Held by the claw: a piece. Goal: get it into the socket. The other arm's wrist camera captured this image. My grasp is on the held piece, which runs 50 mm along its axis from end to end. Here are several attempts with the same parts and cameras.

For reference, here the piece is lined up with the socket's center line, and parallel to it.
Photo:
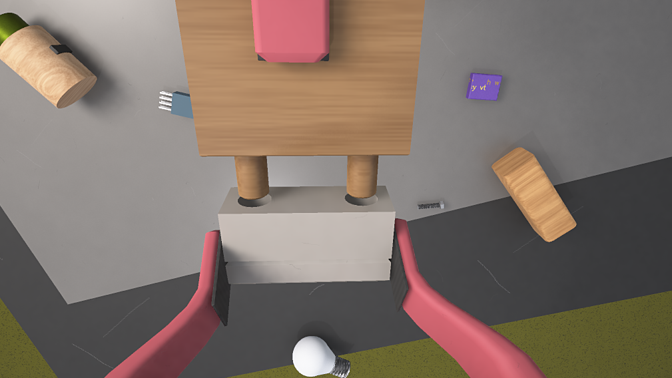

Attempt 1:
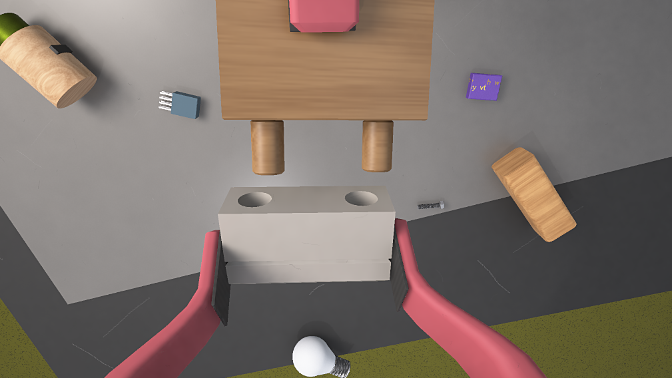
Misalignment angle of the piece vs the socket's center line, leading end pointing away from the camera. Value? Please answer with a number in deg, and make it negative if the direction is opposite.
-13
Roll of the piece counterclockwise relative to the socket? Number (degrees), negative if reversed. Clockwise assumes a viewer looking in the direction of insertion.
10
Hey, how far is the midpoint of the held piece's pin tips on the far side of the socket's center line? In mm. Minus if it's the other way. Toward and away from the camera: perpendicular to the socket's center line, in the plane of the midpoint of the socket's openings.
0.1

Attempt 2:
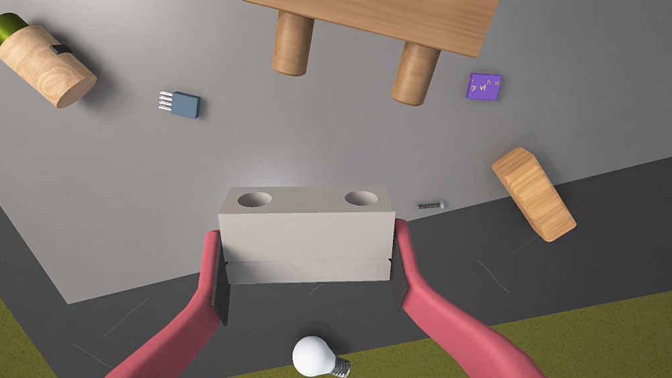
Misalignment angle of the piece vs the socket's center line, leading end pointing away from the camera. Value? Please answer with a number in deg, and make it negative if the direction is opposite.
5
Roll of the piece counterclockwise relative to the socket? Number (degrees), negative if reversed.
-10
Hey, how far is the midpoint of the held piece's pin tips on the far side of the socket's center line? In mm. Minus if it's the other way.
0.1

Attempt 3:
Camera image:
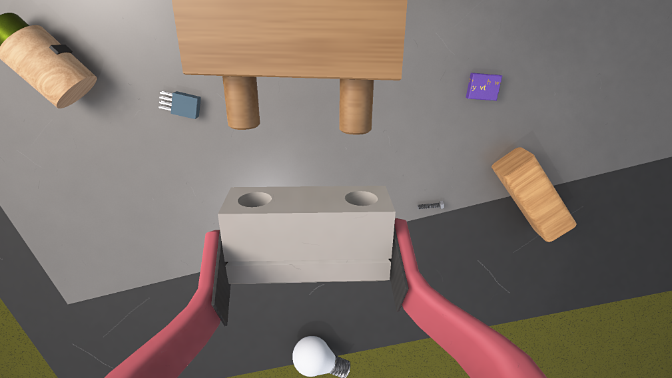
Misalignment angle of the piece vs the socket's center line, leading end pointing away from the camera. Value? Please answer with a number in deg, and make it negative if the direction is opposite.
-1
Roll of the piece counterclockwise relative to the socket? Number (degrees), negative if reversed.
-10
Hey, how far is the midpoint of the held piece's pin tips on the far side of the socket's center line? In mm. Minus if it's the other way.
2.4

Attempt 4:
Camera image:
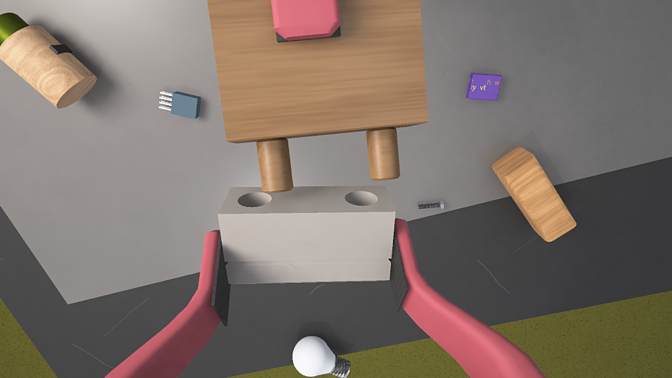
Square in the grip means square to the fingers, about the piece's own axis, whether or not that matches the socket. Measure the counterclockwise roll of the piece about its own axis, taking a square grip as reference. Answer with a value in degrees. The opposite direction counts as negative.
6
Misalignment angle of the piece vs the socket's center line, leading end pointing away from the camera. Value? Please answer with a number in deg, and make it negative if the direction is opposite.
-19
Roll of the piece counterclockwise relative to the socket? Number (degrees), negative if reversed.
6
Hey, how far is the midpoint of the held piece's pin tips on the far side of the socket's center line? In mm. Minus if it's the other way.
-0.7

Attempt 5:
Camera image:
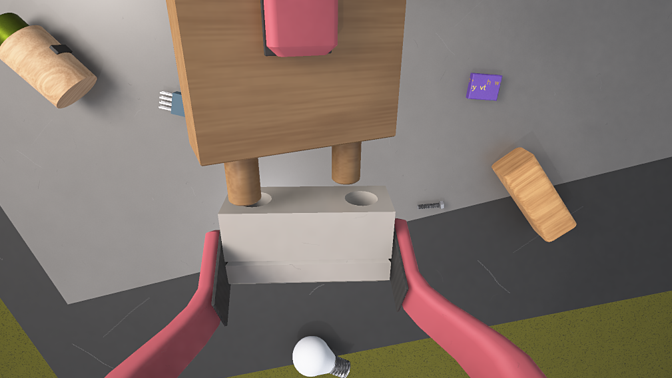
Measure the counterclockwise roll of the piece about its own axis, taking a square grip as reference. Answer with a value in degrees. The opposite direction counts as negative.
0
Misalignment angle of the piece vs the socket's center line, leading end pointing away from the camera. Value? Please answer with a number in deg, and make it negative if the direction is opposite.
0
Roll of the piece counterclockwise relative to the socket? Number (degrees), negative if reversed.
25
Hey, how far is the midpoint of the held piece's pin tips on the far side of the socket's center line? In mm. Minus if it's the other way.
0.4

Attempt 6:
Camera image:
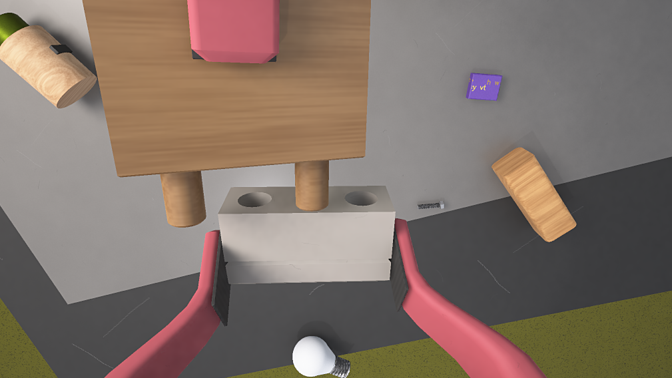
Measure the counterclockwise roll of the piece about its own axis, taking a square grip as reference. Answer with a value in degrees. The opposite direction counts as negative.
0
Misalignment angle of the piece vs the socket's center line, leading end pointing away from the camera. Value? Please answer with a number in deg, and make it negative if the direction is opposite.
-5
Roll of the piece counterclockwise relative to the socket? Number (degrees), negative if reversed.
16
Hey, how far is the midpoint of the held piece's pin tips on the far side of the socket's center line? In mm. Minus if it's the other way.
-12.2

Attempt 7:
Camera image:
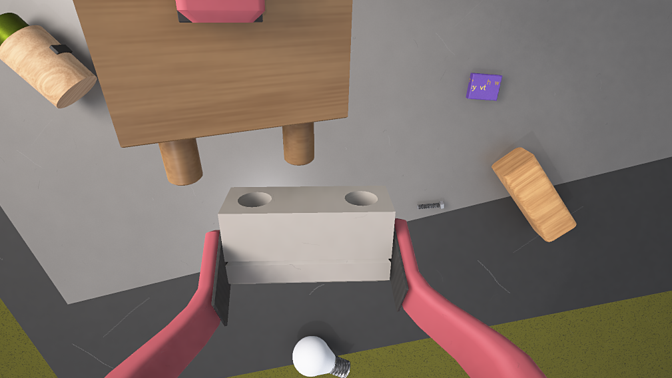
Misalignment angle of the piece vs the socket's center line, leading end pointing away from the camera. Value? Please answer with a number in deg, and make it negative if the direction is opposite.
8
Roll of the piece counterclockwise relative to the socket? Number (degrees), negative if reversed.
19
